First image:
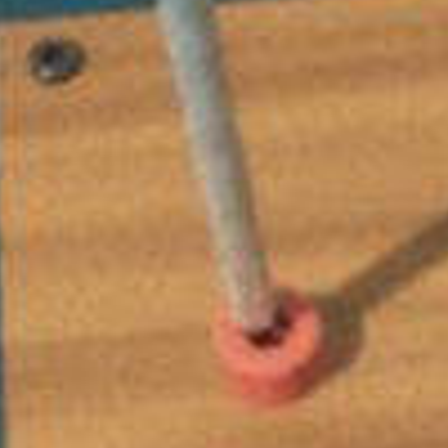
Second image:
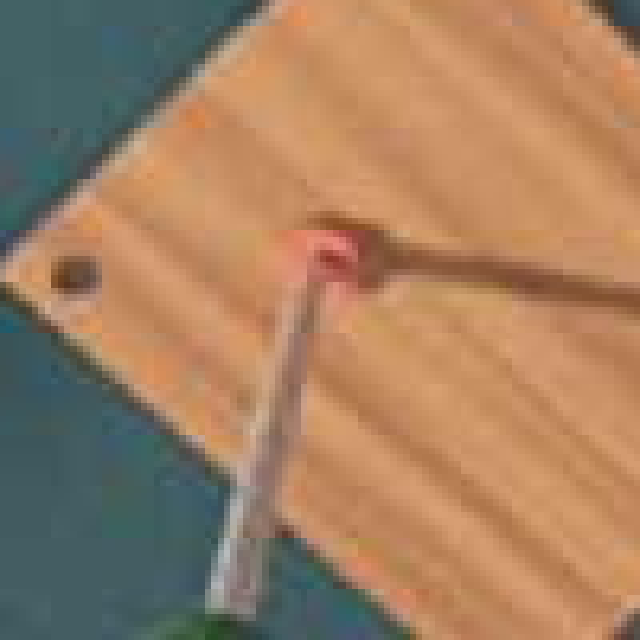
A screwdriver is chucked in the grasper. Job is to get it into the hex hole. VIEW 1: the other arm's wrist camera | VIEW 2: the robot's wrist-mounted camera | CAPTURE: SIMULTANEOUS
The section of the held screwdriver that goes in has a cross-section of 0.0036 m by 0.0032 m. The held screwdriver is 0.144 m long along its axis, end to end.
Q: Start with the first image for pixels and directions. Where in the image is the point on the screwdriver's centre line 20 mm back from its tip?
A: [223, 170]

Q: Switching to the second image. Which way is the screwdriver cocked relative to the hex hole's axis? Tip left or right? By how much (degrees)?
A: 3 deg right

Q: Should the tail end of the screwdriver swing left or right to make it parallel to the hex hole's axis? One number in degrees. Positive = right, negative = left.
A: 3

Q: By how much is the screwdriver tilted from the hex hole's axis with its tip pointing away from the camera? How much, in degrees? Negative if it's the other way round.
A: -1

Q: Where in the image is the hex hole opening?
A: [318, 269]

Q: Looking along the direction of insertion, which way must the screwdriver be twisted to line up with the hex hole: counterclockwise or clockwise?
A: clockwise

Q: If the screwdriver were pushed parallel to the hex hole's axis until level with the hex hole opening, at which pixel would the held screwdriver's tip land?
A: [313, 262]

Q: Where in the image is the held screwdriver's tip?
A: [313, 268]

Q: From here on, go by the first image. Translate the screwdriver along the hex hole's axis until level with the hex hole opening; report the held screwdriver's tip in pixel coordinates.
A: [256, 325]

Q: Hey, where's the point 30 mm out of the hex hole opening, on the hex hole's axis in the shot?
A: [230, 86]

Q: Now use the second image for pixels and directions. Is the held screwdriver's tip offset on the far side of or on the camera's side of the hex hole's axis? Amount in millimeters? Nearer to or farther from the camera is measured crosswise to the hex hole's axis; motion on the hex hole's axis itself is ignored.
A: 0.7 mm to the camera's side

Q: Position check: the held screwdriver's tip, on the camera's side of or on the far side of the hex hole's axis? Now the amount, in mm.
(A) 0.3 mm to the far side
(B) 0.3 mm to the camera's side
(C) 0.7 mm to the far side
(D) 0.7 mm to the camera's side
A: D

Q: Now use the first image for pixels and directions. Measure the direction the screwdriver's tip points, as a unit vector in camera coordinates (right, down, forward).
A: [0.04, 0.42, 0.91]

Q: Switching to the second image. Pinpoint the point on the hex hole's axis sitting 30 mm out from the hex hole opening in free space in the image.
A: [305, 393]

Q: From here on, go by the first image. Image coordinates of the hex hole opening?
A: [268, 326]

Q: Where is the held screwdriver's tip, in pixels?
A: [255, 315]
